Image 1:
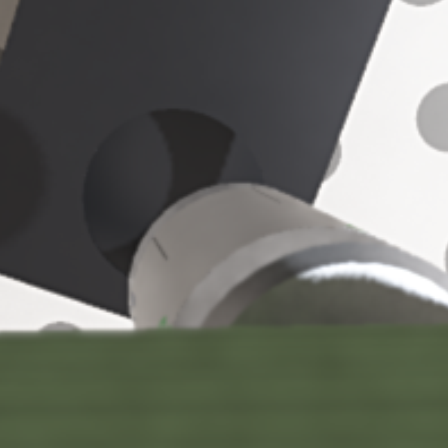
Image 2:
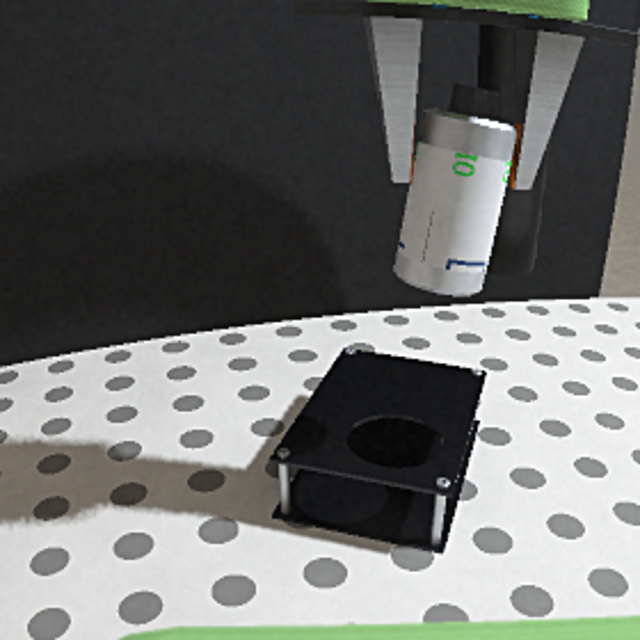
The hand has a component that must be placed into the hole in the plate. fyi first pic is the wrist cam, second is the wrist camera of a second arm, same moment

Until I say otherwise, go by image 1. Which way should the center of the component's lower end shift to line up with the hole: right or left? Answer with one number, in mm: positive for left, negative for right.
13.5

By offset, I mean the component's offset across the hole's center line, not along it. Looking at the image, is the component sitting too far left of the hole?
No

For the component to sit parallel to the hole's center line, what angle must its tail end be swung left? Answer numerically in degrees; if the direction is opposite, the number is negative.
8

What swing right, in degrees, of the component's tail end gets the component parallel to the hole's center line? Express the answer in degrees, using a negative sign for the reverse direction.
-8

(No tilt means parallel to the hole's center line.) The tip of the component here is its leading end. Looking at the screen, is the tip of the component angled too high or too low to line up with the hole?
Too low

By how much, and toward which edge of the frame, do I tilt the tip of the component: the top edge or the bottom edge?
5° toward the top edge
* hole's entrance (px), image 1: (173, 200)
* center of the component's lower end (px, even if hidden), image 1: (235, 288)
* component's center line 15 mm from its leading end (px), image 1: (250, 306)
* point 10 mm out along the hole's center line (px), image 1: (172, 208)
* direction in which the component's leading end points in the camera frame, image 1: [-0.13, -0.12, 0.98]
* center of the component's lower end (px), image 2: (437, 282)
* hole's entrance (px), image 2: (395, 439)
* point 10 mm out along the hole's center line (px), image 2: (396, 422)
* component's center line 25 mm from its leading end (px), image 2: (449, 226)
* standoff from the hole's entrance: 80.6 mm
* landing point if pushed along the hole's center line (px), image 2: (423, 439)
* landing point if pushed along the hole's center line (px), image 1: (227, 201)

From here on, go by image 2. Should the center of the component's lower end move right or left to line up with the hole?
left

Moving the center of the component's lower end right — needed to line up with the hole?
no
